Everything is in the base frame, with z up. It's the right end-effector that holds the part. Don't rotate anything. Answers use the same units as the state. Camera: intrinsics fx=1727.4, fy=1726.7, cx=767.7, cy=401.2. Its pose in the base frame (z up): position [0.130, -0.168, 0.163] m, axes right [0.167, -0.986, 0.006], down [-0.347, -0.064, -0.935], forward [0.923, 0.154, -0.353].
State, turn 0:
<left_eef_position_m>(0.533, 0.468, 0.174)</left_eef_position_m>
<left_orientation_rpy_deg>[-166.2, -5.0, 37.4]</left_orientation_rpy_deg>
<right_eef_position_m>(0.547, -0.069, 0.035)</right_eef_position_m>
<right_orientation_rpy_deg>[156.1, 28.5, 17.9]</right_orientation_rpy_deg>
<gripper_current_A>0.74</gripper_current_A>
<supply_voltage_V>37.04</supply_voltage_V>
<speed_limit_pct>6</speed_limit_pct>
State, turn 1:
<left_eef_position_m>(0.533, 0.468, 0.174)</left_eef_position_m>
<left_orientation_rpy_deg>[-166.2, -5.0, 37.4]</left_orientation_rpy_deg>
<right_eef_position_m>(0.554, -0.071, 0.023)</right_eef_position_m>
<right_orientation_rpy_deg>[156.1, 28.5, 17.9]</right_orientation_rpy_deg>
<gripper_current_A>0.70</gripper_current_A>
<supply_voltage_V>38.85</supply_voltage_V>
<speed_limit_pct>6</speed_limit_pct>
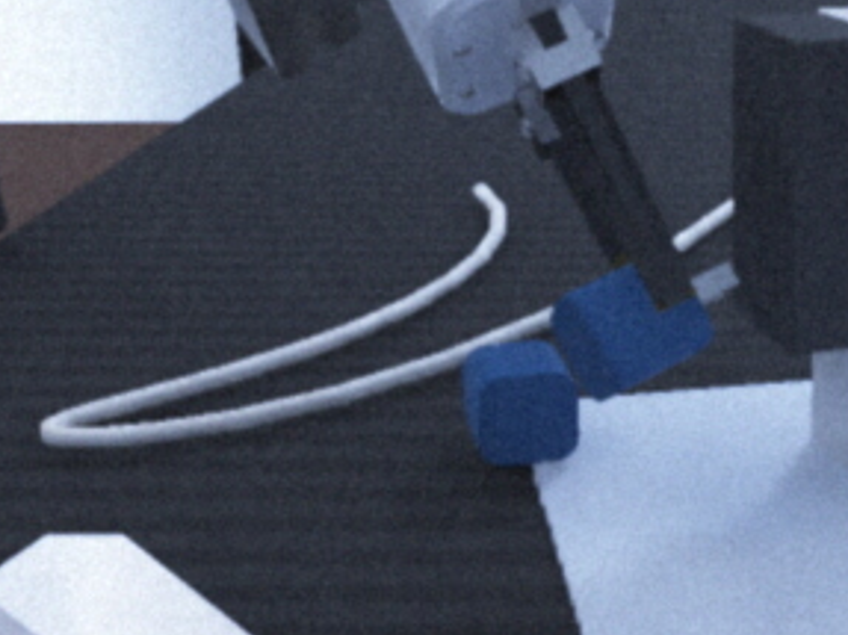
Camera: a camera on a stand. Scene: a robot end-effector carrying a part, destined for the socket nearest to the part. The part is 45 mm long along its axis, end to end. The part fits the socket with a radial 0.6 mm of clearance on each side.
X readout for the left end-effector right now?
0.533 m

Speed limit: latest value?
6%

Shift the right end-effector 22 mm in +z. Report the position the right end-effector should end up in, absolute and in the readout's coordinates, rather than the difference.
(0.554, -0.071, 0.045)
